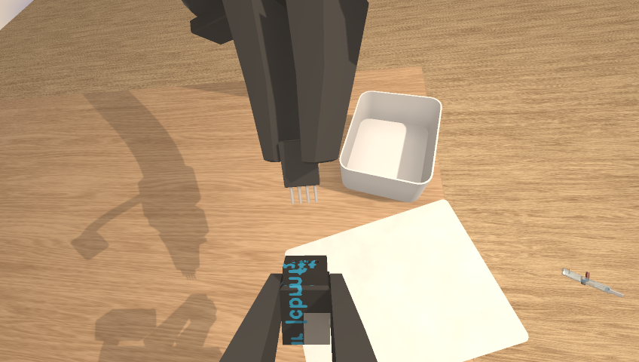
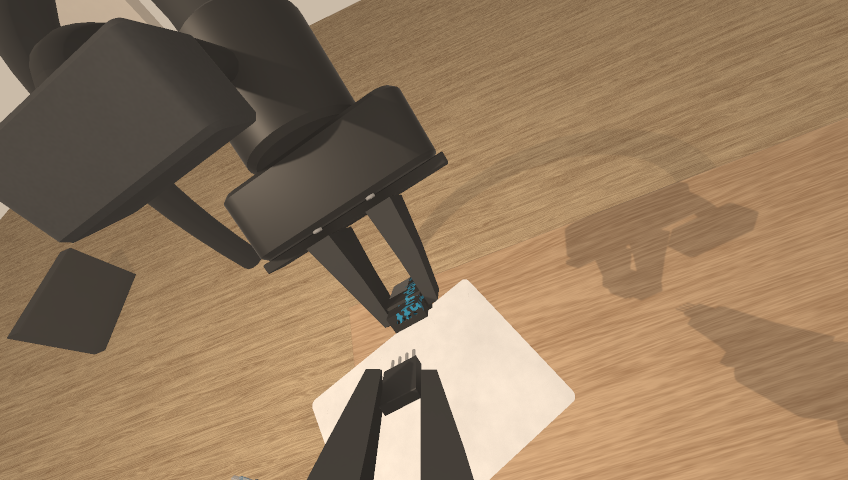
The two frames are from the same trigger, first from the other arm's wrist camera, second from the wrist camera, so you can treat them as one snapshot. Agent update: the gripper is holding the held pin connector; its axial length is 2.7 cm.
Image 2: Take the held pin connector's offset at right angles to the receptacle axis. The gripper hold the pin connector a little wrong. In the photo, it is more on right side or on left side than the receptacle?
Right side
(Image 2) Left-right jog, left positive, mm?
2 mm
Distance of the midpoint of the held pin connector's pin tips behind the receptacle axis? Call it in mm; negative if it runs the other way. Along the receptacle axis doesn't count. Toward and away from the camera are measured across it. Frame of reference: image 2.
2
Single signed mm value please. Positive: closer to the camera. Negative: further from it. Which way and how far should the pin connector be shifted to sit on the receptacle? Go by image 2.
2
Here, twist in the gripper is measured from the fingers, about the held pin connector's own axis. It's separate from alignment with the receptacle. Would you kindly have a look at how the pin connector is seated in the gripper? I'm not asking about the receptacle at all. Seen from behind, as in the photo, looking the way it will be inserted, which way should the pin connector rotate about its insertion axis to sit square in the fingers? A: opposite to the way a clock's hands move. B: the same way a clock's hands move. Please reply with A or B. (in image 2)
B
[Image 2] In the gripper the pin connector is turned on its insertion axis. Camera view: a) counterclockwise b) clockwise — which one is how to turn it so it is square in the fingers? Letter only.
b
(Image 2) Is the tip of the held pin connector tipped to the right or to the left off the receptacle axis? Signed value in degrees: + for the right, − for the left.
-4
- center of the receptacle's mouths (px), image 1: (305, 261)
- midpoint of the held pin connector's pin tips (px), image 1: (304, 202)
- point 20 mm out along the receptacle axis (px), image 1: (304, 222)
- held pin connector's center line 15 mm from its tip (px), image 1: (300, 169)
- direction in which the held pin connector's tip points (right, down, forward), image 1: [0.10, 0.96, 0.26]
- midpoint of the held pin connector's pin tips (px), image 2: (403, 355)
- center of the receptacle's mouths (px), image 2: (406, 318)
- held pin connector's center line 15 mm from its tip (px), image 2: (401, 378)
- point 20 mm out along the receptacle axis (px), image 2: (402, 340)
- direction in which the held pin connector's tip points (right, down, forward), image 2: [-0.03, -0.20, 0.98]
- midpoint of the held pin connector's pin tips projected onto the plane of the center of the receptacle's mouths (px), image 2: (409, 321)
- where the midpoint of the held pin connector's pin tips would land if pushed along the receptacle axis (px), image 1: (305, 258)
